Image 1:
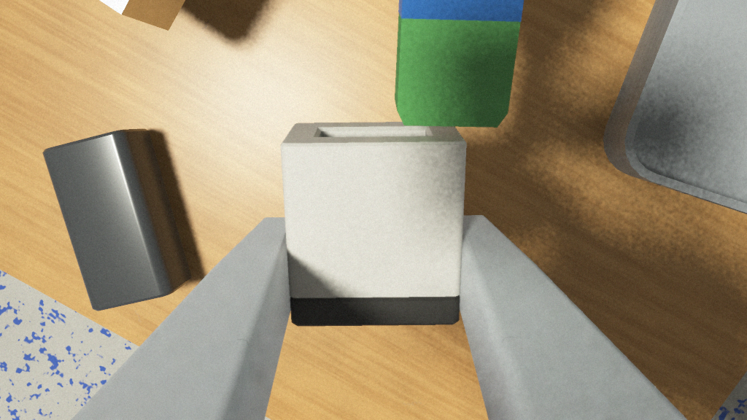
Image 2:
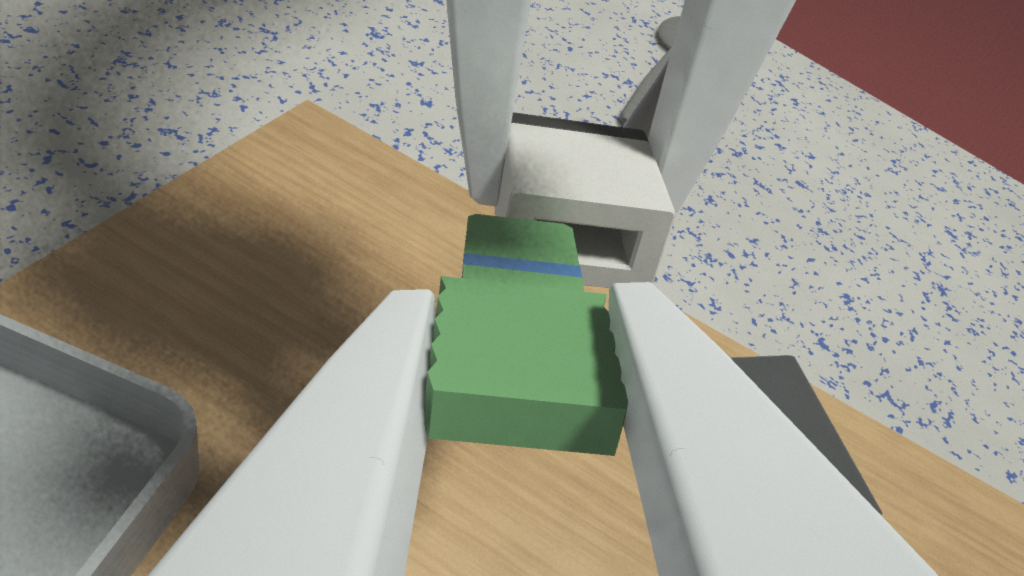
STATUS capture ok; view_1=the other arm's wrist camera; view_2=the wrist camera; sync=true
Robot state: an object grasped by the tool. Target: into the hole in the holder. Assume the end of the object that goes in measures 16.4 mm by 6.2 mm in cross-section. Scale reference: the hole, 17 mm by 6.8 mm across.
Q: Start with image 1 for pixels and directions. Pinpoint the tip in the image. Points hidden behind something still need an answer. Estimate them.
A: (448, 120)
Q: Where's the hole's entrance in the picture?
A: (373, 131)
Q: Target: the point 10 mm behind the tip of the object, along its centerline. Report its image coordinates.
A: (454, 55)
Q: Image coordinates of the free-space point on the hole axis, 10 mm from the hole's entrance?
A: (372, 66)
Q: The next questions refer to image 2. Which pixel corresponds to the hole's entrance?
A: (584, 244)
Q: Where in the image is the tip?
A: (517, 233)
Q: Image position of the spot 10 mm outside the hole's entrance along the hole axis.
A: (591, 280)
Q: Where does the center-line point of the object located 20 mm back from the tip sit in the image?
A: (520, 294)
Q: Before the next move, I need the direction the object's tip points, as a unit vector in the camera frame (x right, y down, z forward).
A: [-0.01, -0.48, 0.88]
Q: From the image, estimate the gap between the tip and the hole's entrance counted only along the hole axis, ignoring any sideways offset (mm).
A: 2
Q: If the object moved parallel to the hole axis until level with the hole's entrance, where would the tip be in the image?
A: (517, 227)
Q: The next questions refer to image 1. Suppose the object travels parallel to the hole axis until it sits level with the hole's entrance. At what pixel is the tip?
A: (447, 132)
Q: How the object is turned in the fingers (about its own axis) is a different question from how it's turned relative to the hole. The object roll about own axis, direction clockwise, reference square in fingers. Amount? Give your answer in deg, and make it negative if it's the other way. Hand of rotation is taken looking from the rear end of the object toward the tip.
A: 9
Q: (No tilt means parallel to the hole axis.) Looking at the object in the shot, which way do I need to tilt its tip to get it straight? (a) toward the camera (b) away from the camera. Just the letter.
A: a
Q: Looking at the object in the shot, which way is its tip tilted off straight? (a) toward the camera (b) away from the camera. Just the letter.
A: b
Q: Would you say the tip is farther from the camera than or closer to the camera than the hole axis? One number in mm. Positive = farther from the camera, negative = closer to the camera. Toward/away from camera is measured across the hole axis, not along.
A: -1
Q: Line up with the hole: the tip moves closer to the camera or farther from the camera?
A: farther
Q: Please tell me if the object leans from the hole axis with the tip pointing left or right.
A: left
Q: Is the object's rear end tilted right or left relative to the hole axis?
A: right
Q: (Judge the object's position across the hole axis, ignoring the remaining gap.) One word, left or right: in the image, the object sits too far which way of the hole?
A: right
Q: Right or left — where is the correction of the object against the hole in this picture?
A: Left
